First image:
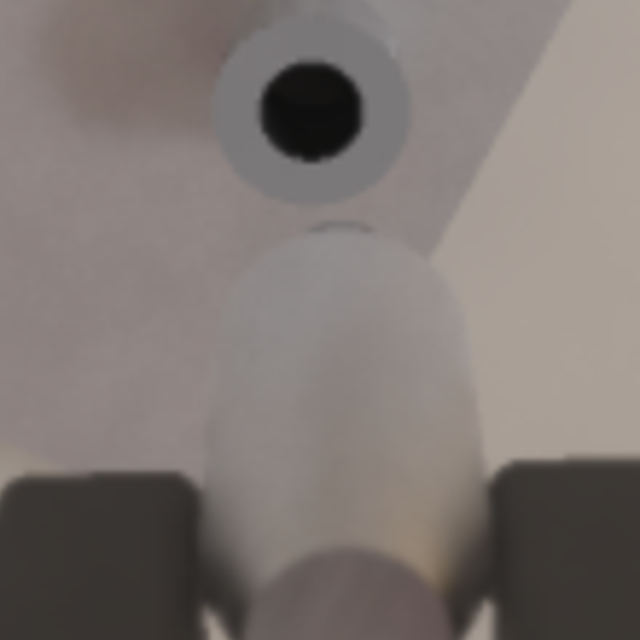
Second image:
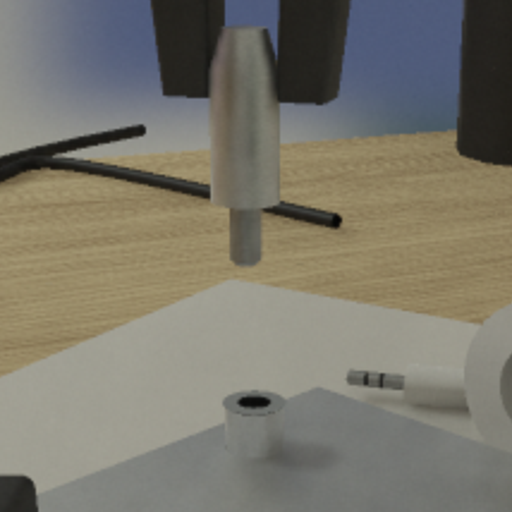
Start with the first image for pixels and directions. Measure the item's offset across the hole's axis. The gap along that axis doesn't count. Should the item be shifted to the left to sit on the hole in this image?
Yes

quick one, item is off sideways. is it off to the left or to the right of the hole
to the right
